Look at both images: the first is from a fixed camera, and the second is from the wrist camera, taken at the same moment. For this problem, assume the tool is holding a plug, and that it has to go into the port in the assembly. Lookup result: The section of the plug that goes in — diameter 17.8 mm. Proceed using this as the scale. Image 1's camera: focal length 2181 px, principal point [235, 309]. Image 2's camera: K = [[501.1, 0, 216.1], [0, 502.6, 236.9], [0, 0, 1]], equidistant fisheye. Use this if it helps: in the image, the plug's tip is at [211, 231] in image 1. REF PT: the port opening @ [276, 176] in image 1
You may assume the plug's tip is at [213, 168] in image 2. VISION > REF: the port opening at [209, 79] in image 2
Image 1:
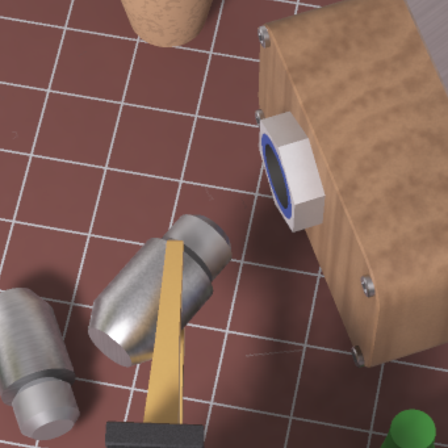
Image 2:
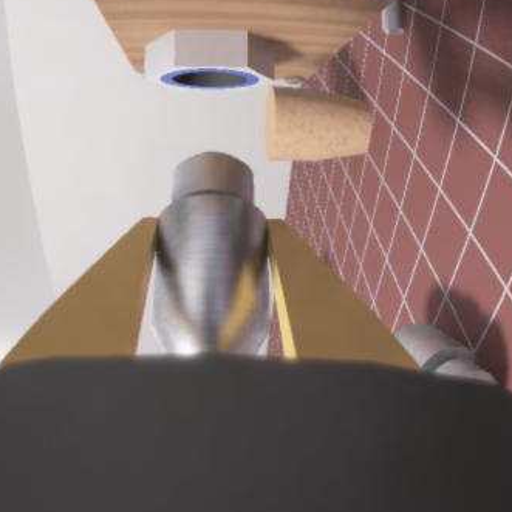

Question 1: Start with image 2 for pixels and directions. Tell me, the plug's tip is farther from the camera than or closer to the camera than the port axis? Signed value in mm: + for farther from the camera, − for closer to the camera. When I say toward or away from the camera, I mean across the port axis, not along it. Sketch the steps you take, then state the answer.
Image 2: tip at [213, 168], port at [209, 79]
Image 1: tip at [211, 231], port at [276, 176]
Let g be the gap along the axis, d the offset away from image 2's camera, and s the offset to the right in image 2
s ≈ 1.1 mm
In image 2 it looks 19.5 mm out along the axis: 0.98 g + 0.21 d = 19.5
In image 1 it looks 9.1 mm across the axis (down is positive): -0.88 d + 0.48 s = 9.1
Solving: g = 22.0 mm, d = -9.7 mm
Answer: -9.7
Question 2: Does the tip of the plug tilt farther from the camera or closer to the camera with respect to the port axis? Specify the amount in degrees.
33° farther
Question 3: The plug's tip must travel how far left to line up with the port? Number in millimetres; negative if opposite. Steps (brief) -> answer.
Tip at [213, 168], port at [209, 79]
Gap along the axis ≈ 22.0 mm
Pushed straight in, it lands at [214, 70]
Its miss has a component of 4.7 px right
Scale that way ≈ 4.29 px/mm
Offset = 4.7 / 4.29 = 1.1 mm
Answer: 1.1
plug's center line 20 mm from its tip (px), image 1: [165, 283]
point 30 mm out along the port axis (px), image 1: [171, 208]
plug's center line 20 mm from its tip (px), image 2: [212, 249]
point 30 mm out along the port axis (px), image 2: [208, 202]
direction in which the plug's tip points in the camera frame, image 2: [0.01, -0.89, 0.46]
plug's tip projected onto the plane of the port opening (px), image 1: [288, 207]
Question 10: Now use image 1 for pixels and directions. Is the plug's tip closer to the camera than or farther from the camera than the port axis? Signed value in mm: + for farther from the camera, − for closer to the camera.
-3.6
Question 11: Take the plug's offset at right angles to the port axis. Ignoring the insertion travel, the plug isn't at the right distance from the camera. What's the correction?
Move it farther from the camera.
